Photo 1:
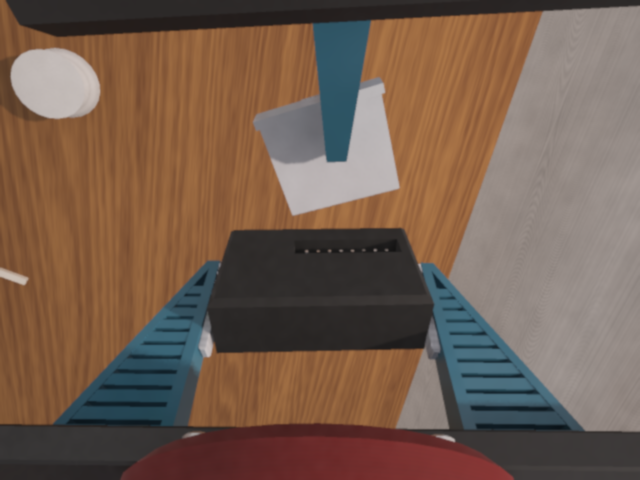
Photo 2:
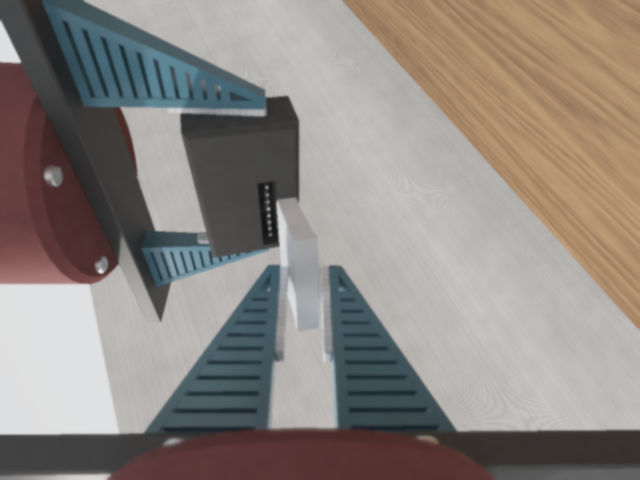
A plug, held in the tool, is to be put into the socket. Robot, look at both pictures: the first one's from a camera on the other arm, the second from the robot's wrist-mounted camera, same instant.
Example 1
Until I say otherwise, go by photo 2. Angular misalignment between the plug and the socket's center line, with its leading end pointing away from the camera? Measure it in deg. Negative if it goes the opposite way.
16
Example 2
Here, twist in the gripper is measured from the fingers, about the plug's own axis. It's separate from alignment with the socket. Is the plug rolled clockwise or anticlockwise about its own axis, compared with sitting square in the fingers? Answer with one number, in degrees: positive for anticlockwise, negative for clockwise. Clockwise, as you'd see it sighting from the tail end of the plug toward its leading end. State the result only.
2
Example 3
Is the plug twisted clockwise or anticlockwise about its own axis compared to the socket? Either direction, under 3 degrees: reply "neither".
neither
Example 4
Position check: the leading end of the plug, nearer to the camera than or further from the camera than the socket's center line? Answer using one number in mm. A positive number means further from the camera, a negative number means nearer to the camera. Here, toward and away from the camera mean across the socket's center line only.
0
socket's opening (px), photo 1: x=347, y=245
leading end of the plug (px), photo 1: x=344, y=197
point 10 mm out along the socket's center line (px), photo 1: x=348, y=212
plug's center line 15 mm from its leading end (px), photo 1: x=328, y=142
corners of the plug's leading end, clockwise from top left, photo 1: x=294, y=205, x=395, y=179, x=399, y=189, x=292, y=216
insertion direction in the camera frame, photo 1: [0.00, 0.83, 0.55]
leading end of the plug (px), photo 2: x=288, y=238
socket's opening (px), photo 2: x=269, y=215
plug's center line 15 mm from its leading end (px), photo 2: x=298, y=266
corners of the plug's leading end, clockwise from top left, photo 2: x=276, y=199, x=295, y=197, x=298, y=273, x=282, y=276
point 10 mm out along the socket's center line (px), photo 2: x=275, y=237
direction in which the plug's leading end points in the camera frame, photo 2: [-0.26, -0.50, 0.83]
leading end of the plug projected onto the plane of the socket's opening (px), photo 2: x=280, y=212
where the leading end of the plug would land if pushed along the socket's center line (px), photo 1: x=342, y=238
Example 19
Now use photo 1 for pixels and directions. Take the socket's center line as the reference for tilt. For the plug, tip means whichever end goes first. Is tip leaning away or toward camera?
away
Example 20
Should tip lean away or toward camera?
toward
